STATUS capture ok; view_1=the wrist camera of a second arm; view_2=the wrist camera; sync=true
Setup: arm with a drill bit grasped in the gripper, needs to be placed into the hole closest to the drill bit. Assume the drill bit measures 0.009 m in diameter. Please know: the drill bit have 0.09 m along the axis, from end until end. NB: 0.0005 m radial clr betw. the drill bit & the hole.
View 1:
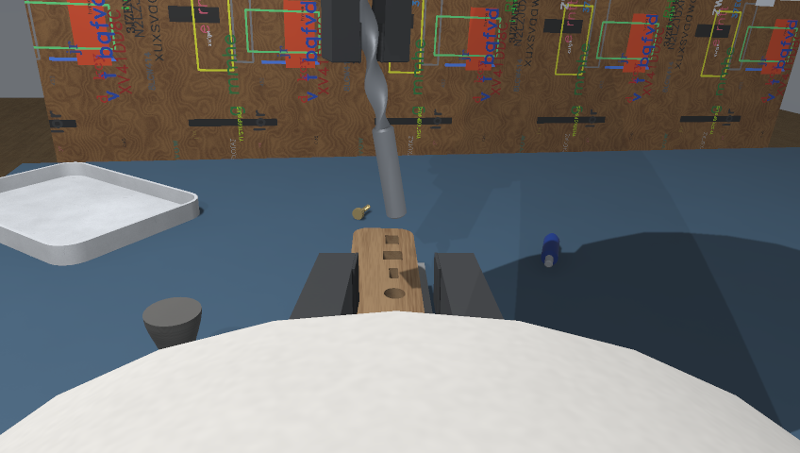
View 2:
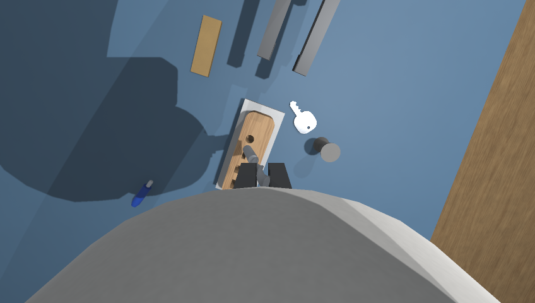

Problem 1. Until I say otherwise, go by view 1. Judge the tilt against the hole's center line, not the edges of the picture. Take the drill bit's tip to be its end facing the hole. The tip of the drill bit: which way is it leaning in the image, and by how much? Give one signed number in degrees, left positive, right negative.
-11°
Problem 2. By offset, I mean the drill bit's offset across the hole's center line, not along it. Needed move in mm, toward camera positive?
3 mm
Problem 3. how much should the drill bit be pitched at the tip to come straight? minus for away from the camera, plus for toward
+4°
